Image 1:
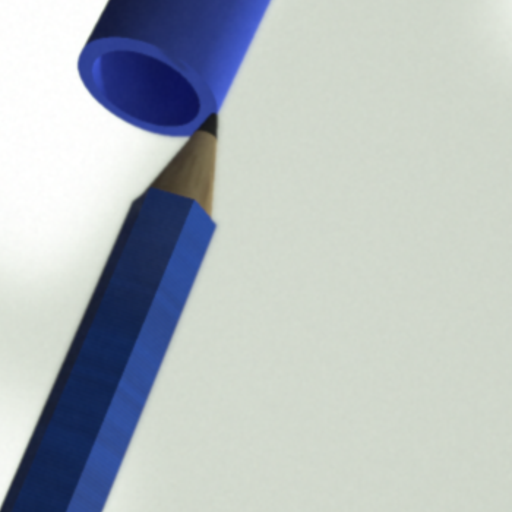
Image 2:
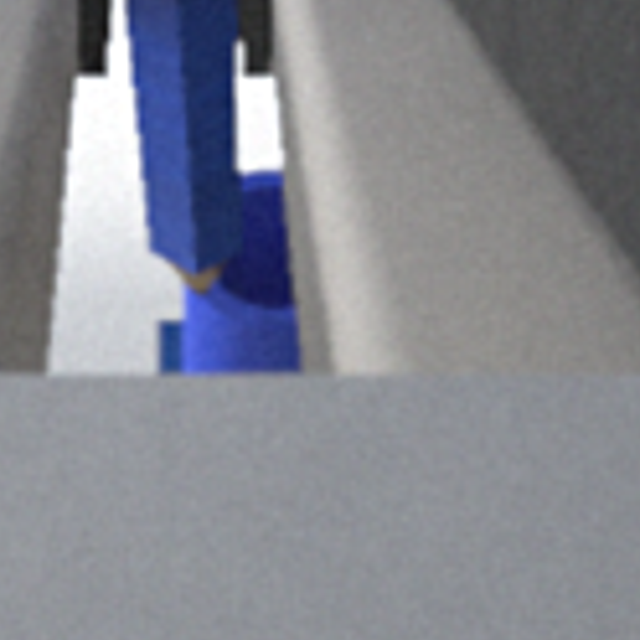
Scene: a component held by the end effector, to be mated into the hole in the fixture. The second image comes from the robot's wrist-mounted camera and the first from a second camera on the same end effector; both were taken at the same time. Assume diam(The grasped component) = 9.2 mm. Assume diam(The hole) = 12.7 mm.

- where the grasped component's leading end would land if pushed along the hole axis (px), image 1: [220, 104]
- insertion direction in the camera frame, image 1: [0.43, -0.85, 0.32]
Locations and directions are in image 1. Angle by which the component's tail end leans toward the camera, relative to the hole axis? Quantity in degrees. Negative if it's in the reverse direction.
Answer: -1
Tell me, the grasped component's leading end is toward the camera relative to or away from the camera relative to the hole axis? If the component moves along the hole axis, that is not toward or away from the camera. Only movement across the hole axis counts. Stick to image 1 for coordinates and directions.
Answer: toward
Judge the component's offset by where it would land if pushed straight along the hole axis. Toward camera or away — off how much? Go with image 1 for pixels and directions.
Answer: 4 mm toward the camera.
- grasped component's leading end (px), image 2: [200, 292]
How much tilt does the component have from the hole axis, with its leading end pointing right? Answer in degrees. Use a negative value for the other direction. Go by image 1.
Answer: -2
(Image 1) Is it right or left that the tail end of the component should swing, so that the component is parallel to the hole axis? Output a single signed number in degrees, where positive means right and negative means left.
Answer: -2
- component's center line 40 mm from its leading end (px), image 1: [71, 459]
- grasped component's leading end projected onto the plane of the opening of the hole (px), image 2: [200, 299]
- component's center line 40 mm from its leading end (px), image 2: [183, 49]
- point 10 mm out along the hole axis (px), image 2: [277, 193]
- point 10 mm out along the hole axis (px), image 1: [108, 163]
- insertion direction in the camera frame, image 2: [0.00, 0.58, 0.81]
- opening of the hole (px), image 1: [145, 89]
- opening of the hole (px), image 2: [273, 246]
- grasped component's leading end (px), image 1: [214, 115]
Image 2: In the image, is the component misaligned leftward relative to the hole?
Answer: Yes
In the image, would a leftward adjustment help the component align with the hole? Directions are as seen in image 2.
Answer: No
